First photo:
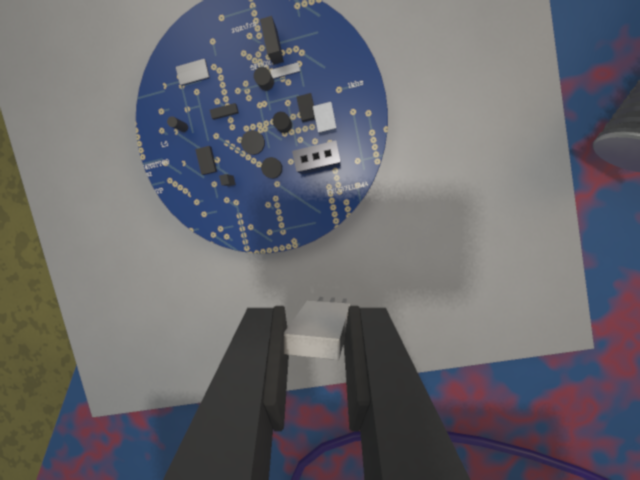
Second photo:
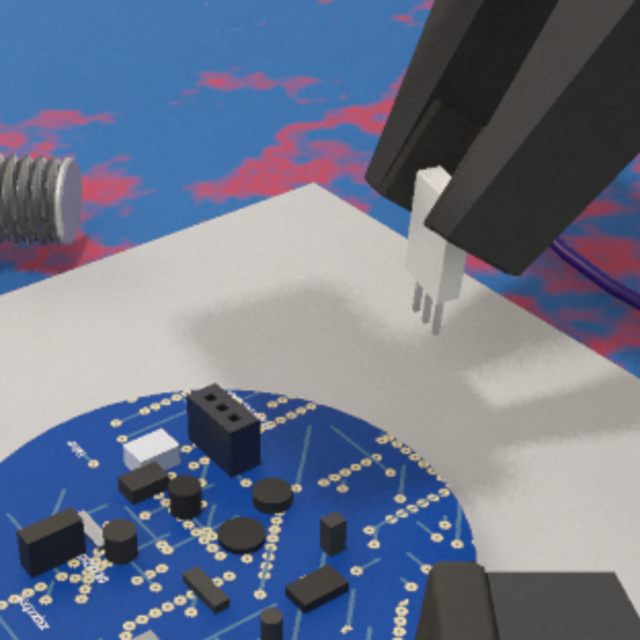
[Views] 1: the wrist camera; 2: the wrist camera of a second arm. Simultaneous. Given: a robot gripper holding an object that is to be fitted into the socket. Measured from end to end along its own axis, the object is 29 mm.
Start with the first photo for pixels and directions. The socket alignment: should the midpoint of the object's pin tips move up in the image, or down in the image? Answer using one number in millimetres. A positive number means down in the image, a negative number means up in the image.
-42
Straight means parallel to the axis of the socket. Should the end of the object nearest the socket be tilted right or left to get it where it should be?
left
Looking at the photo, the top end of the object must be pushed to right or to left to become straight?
right
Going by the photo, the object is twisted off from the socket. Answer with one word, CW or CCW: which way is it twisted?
CW
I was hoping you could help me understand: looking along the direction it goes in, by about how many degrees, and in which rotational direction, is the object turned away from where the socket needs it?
12° clockwise
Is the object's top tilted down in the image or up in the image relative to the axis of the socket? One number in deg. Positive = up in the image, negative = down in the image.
-1
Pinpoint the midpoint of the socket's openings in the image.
(316, 156)
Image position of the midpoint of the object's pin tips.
(333, 299)
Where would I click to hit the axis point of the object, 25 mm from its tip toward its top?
(315, 337)
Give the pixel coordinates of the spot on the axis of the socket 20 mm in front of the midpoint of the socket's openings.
(306, 142)
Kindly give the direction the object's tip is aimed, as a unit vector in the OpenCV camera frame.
[0.21, -0.14, 0.97]
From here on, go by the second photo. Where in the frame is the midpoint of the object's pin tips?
(425, 321)
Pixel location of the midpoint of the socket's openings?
(222, 407)
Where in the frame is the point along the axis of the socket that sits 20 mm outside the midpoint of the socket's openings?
(219, 307)
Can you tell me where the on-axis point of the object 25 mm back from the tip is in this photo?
(442, 206)
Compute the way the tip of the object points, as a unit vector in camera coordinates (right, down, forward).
[-0.02, 0.82, 0.58]
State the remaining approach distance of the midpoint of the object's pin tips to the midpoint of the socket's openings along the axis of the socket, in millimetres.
2 mm
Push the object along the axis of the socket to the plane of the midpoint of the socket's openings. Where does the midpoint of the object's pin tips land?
(424, 333)
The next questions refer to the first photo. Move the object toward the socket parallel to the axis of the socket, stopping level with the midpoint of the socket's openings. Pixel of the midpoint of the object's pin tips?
(333, 296)
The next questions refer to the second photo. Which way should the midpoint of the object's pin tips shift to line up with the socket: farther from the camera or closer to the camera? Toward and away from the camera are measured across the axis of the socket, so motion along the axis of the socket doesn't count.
closer
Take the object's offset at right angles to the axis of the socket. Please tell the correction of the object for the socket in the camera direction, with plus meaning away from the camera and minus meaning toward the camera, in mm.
-23 mm
